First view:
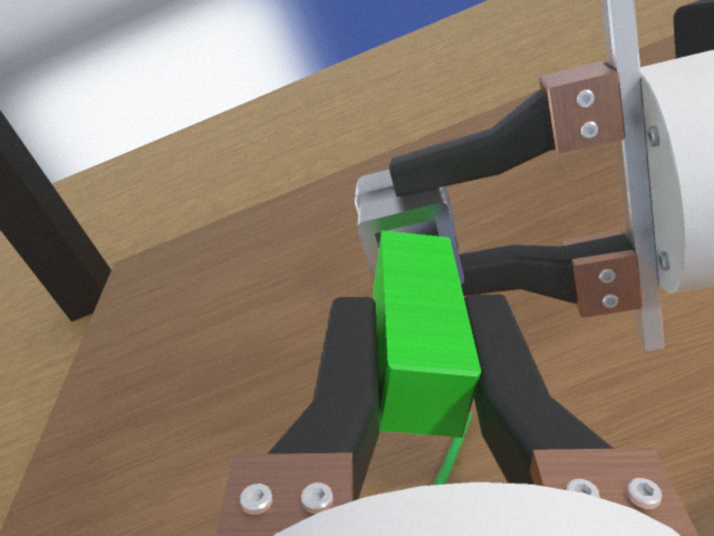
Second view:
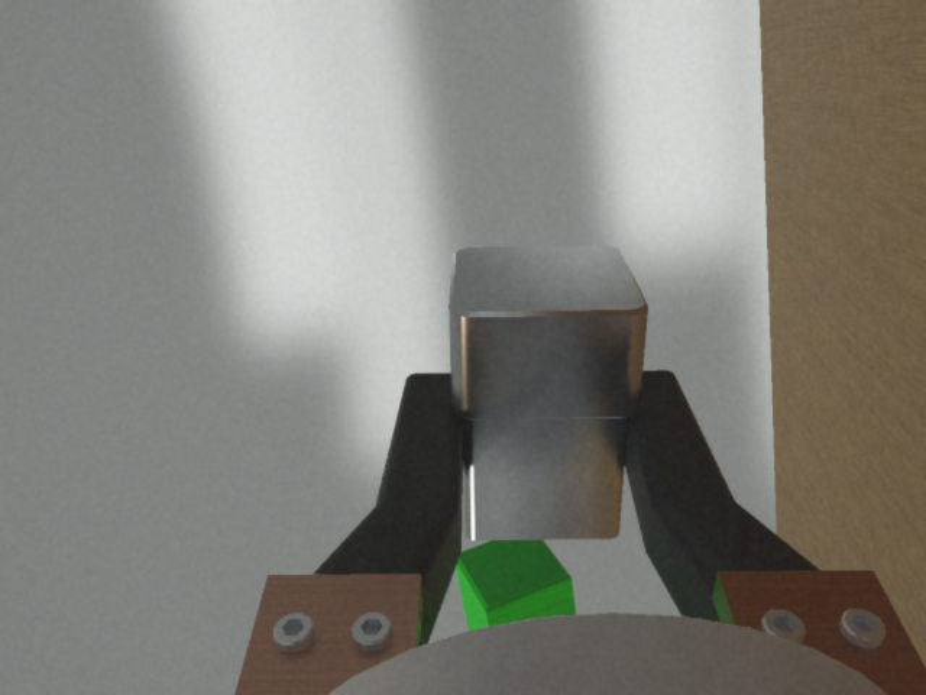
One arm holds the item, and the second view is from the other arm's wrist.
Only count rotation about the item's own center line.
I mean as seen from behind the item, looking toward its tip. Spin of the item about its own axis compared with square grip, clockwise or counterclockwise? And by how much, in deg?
clockwise, 8°
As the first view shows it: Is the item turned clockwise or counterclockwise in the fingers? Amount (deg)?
clockwise, 8°
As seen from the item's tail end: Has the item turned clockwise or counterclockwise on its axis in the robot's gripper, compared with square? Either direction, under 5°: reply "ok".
clockwise
